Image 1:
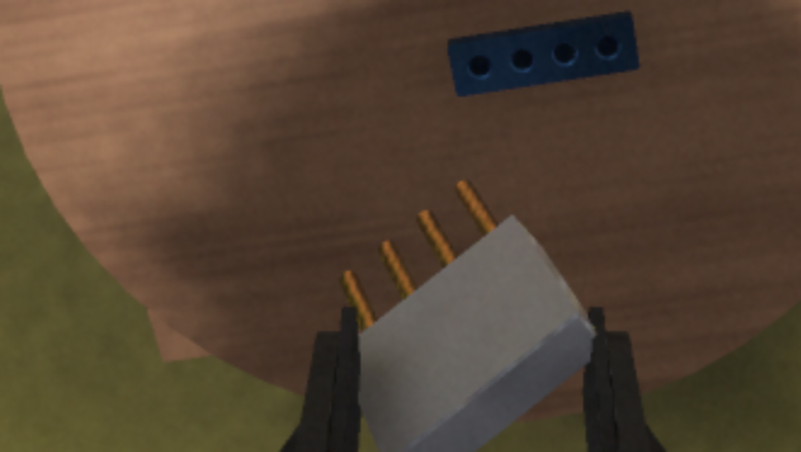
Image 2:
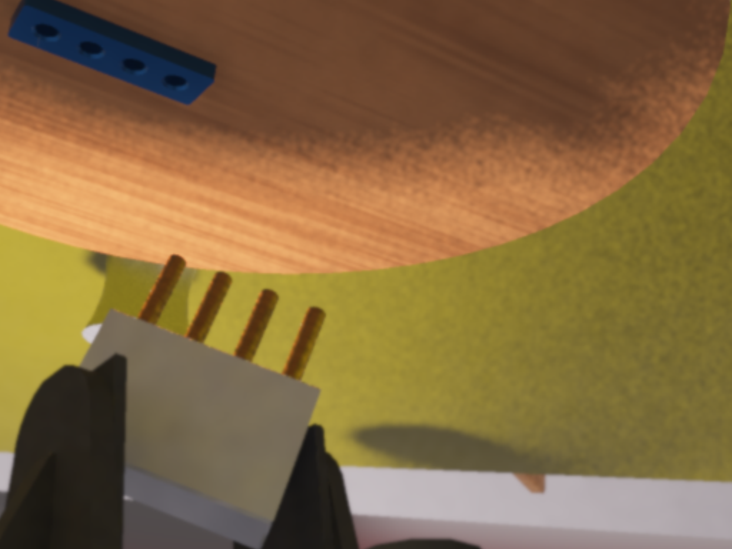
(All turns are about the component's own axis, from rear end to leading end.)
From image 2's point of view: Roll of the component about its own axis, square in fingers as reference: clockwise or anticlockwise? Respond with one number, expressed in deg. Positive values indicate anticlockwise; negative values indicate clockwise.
33
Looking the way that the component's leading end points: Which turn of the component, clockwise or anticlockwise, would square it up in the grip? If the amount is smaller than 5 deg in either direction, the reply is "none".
Clockwise
